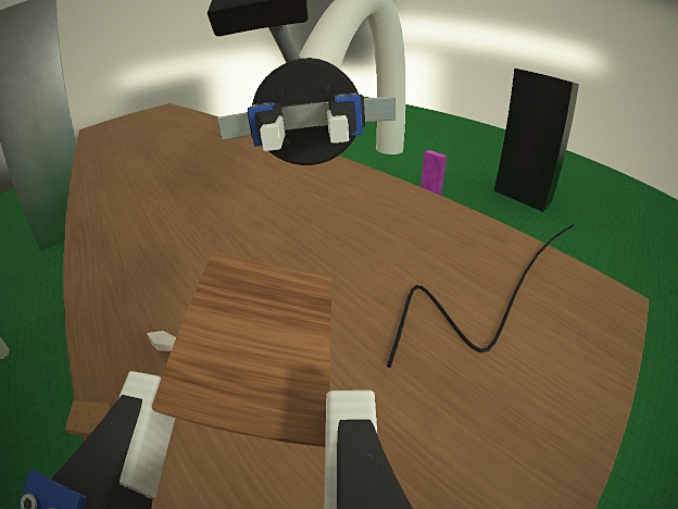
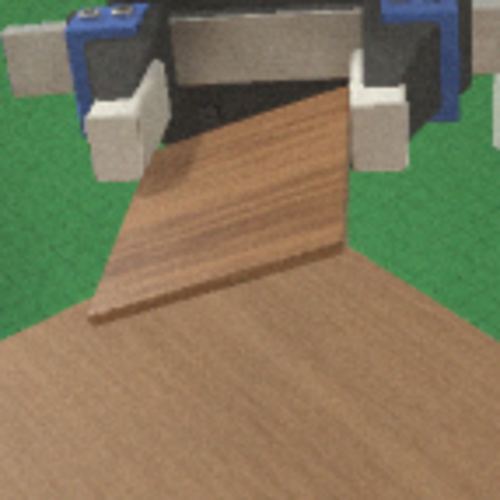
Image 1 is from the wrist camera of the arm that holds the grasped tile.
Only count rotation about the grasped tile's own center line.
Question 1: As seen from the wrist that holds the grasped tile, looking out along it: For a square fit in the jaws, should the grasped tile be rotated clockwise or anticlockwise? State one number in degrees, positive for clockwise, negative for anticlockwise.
-17
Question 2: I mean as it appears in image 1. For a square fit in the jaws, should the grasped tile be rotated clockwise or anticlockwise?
anticlockwise
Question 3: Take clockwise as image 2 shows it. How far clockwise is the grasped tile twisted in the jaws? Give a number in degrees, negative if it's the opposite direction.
-17
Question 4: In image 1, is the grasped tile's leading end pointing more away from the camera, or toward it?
away
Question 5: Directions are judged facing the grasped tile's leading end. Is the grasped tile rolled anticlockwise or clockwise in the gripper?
anticlockwise
